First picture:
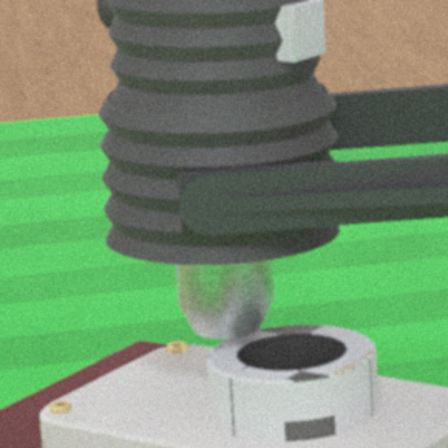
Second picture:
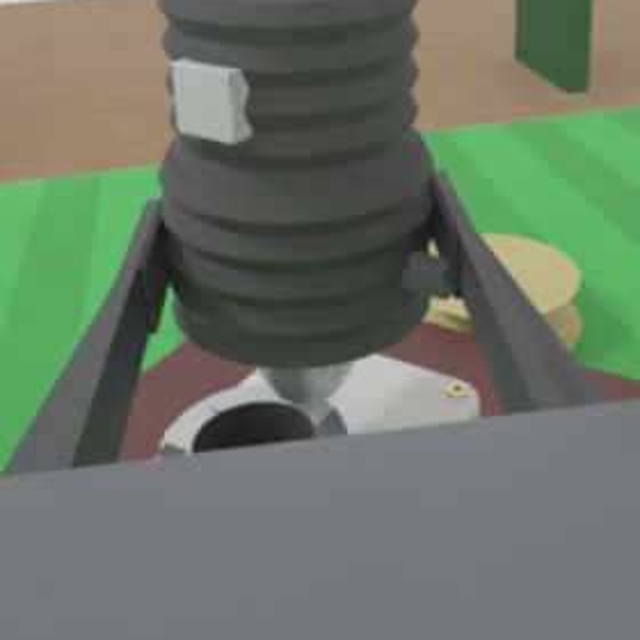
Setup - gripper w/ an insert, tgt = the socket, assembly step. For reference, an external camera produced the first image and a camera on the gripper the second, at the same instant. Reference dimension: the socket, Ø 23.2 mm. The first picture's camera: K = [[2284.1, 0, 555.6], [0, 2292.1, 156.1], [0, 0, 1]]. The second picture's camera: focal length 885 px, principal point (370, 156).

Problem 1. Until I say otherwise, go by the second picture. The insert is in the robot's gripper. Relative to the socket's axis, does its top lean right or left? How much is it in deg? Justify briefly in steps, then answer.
Tip at (306, 381)
50 mm back along its center line: (296, 149)
If it were straight, that would be at (286, 147)
The difference has a component of 9.4 px right
At about 5.63 px/mm, that's 9.4 / 5.63 = 1.7 mm
Its top leans asin(1.7 / 50) = 2° that way, so its tip points left
So: Right, 2°
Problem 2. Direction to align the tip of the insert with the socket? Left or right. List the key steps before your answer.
Tip at (306, 381), socket at (253, 440)
Gap along the axis ≈ 2.5 mm
Pushed straight in, it lands at (307, 391)
Its miss has a component of 58.3 px right
Scale that way ≈ 5.22 px/mm
Offset = 58.3 / 5.22 = 11.2 mm
So: Left
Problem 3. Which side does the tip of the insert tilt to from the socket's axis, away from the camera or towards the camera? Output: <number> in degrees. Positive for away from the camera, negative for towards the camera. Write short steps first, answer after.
Tip at (306, 381)
50 mm back along its center line: (296, 149)
If it were straight, that would be at (286, 147)
The difference has a component of 2.1 px towards the camera
At about 2.01 px/mm, that's 2.1 / 2.01 = 1.0 mm
Its top leans asin(1.0 / 50) = 1° that way, so its tip points away from the camera
So: 1
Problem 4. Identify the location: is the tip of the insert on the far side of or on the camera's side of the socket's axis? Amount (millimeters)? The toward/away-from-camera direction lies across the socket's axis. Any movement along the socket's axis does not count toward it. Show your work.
The second picture: tip at (306, 381), socket at (253, 440)
The first picture: tip at (227, 328), socket at (291, 351)
Let g be the gap along the axis, d the offset away from the second picture's camera, and s the offset to the right in the second picture
s ≈ 11.2 mm
In the second picture it looks 9.4 mm out along the axis: 0.78 g + 0.62 d - 0.03 s = 9.4
In the first picture it looks -13.2 mm across the axis (right is positive): -1.0 d - 0.08 s = -13.2
Solving: g = 2.7 mm, d = 12.3 mm
So: Far side, 12.3 mm
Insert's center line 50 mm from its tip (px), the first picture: (217, 96)
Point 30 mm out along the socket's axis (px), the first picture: (284, 213)
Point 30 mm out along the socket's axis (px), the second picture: (237, 299)
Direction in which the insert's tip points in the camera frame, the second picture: [0.01, 0.92, 0.38]
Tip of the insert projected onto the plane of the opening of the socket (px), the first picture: (228, 339)
